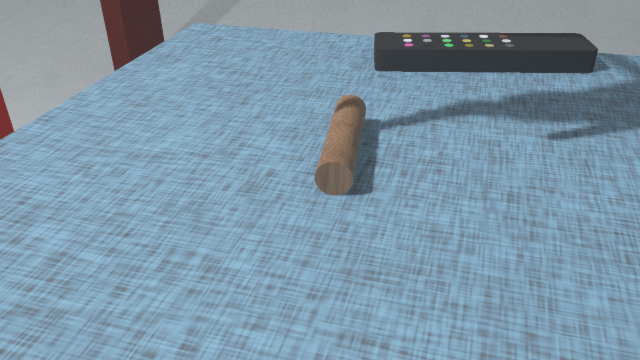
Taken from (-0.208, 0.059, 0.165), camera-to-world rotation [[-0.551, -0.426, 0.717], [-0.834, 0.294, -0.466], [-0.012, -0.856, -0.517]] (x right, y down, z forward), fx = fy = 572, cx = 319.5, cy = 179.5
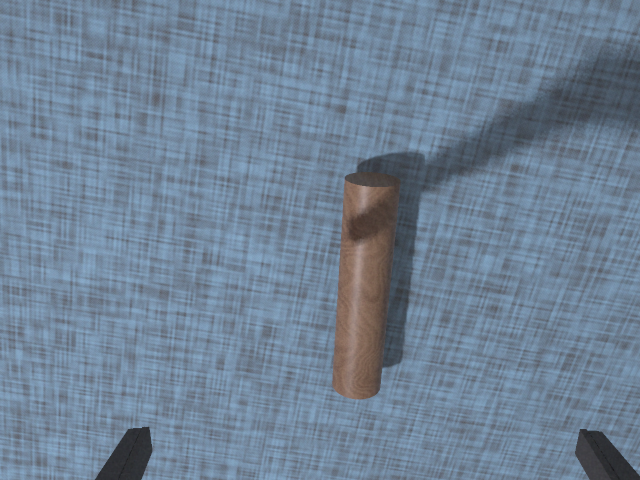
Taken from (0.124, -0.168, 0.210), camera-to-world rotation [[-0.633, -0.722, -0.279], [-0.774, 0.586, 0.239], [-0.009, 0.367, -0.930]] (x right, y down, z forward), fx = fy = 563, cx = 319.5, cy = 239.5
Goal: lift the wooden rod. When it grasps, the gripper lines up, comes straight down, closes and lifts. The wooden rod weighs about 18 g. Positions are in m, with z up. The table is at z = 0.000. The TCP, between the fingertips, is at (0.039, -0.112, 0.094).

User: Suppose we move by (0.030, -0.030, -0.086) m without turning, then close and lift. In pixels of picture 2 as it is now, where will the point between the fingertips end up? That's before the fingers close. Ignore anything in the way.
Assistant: (364, 187)

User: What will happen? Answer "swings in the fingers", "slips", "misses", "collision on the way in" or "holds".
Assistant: holds
